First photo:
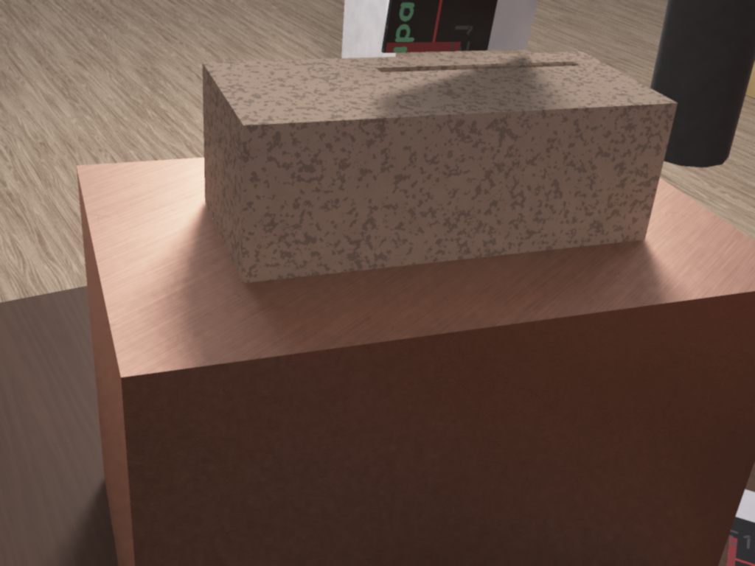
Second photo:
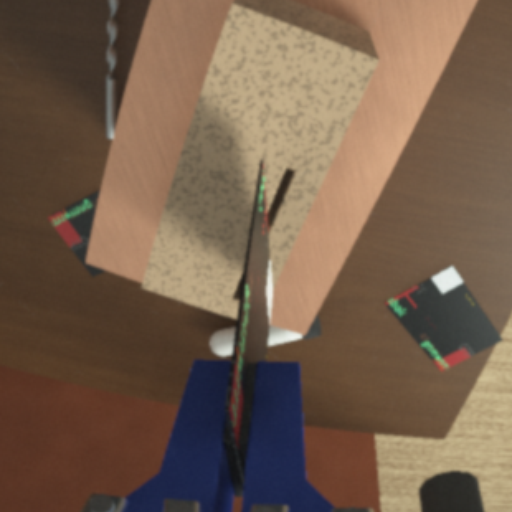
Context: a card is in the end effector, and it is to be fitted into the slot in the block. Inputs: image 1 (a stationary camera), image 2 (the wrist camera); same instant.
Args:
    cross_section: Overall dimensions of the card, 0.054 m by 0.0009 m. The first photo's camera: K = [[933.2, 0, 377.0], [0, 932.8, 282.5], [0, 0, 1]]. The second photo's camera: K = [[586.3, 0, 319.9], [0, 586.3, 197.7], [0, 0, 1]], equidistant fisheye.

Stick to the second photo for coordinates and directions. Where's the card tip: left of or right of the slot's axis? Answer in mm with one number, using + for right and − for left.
1.5
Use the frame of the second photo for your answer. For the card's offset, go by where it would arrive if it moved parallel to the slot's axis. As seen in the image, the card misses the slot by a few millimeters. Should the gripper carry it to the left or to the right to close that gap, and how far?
To the left, 1.5 mm
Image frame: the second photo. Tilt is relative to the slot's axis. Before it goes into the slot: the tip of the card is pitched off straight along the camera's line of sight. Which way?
Toward the lens
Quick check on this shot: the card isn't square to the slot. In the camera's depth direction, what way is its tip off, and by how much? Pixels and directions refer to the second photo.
Toward the camera, 6°
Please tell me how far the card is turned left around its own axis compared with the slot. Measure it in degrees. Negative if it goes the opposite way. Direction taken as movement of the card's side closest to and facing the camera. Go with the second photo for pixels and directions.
22
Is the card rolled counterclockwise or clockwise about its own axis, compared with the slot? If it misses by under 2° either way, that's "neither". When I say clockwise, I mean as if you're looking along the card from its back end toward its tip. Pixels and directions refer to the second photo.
counterclockwise
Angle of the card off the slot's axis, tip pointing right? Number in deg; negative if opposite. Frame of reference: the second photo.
-1
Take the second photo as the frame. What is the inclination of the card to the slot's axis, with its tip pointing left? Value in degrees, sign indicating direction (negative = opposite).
1
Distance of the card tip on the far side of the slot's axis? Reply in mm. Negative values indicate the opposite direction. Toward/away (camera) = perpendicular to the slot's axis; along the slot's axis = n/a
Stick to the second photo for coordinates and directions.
-6.8
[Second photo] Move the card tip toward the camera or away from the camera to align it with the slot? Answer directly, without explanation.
away
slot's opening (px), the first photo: (481, 66)
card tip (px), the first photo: (459, 51)
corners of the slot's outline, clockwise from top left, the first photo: (378, 68), (572, 61), (578, 65), (382, 71)
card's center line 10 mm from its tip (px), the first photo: (466, 11)
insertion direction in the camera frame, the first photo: [-0.07, 0.87, 0.49]
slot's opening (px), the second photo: (260, 239)
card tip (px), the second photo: (266, 230)
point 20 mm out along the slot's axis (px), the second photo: (255, 276)
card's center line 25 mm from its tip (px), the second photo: (260, 285)
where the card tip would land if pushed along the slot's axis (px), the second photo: (267, 223)
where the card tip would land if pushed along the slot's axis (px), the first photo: (457, 67)
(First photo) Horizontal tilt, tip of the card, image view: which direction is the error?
Left
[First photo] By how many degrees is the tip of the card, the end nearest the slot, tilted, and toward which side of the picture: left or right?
4° to the left
